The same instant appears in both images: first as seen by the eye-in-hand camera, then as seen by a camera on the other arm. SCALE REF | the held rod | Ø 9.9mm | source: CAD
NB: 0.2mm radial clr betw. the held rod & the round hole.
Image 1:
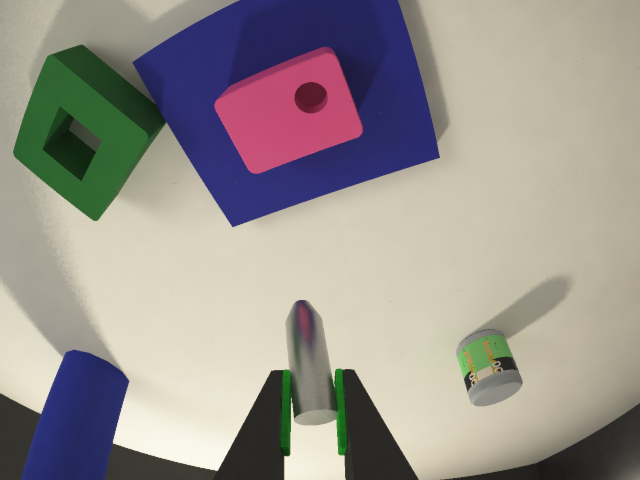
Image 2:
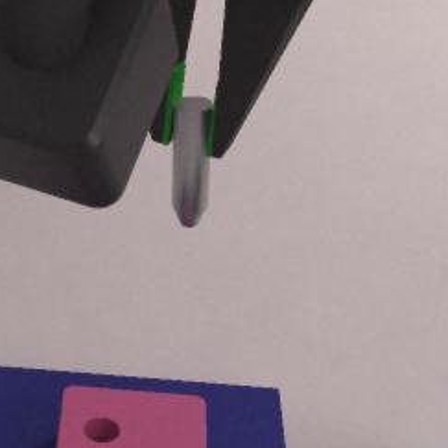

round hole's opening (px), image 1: (311, 97)
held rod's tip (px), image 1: (301, 305)
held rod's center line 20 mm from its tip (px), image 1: (309, 369)
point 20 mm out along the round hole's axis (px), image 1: (311, 117)
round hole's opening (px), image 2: (101, 429)
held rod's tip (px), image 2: (189, 222)
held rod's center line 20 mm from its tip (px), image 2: (191, 153)
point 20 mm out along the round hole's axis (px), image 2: (106, 374)
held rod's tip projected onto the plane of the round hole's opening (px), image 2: (171, 344)
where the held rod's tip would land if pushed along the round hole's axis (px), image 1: (303, 216)
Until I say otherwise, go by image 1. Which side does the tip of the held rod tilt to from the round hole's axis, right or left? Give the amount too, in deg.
left, 6.0°
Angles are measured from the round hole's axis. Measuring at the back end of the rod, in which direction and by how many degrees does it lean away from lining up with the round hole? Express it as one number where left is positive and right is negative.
-6.0°
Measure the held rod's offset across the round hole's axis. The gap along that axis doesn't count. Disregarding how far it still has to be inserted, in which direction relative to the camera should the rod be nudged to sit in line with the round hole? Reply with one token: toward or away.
toward
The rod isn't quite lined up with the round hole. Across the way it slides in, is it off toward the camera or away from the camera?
away
